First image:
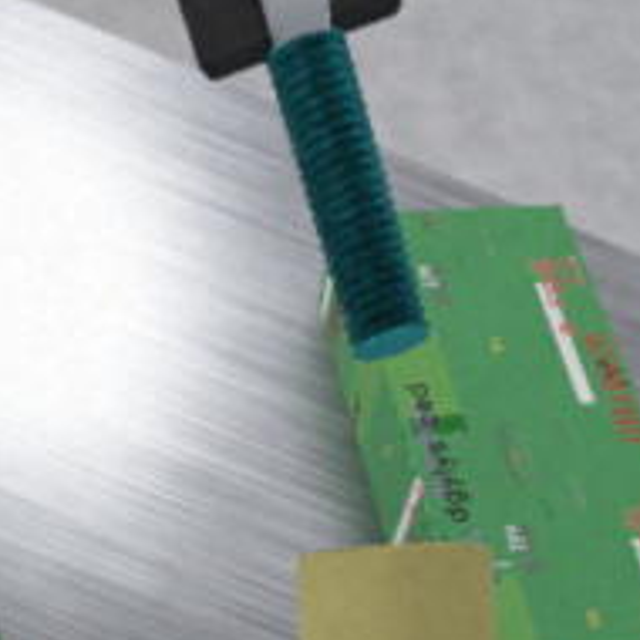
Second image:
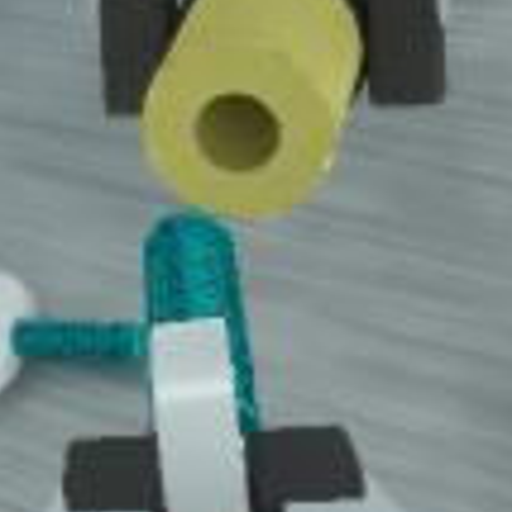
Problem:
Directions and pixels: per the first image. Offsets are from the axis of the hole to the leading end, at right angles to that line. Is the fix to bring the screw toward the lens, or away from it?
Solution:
Toward the lens, 2.1 mm.

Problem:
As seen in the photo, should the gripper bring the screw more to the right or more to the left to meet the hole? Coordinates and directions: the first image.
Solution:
It should bring it more to the left.

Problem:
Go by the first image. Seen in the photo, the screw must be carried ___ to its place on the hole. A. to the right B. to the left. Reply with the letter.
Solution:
B

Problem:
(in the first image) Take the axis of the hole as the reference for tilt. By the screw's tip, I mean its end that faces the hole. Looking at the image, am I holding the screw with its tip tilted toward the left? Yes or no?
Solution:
No
